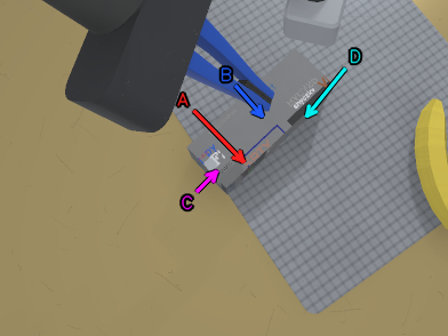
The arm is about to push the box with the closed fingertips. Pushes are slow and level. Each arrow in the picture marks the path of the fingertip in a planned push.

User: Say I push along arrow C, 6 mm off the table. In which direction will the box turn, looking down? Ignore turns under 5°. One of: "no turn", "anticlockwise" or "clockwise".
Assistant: no turn
